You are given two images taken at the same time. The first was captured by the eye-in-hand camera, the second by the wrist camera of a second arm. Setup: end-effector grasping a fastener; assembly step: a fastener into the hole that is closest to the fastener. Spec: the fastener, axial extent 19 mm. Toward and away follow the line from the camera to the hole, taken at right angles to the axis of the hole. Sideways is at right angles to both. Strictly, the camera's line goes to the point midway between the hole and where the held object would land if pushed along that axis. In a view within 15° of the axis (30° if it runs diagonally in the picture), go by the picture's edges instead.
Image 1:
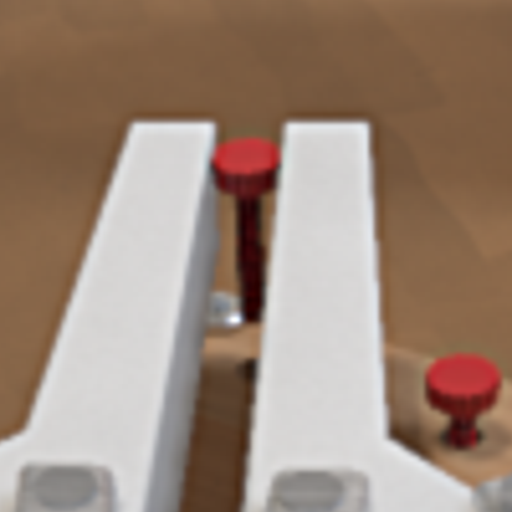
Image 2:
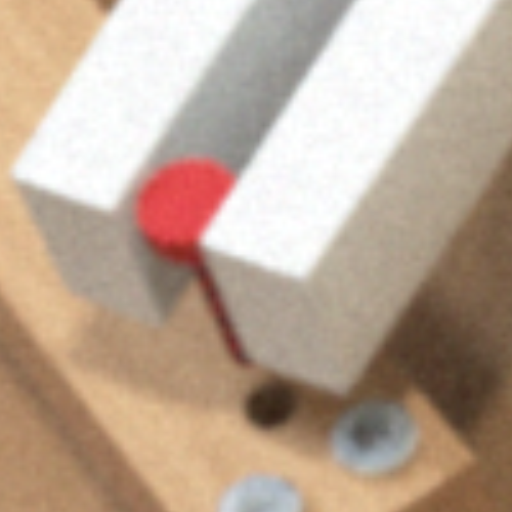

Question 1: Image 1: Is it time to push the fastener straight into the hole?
Yes. It's lined up and straight, so push it straight in.
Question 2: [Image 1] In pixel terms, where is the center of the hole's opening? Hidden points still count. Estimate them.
(253, 370)
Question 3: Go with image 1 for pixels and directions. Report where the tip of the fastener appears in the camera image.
(253, 318)
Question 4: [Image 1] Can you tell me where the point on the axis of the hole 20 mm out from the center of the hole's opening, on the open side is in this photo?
(246, 203)
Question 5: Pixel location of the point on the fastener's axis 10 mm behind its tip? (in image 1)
(249, 233)
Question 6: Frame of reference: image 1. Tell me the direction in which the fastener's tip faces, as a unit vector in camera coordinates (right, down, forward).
[0.00, 0.94, 0.34]
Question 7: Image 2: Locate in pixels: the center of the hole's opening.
(271, 405)
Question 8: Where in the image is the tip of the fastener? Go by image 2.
(250, 351)
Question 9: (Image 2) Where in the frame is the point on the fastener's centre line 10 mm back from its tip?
(217, 273)
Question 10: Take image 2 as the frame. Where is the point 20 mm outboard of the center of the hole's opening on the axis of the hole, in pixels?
(206, 251)
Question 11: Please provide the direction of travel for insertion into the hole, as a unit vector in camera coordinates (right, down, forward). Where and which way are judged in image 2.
[0.07, 0.50, 0.86]
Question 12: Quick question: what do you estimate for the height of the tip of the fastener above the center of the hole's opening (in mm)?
6.7
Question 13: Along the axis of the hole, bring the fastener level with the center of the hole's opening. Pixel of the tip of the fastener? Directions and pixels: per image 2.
(271, 400)
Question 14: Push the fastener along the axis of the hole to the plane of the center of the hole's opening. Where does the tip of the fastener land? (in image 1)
(255, 372)
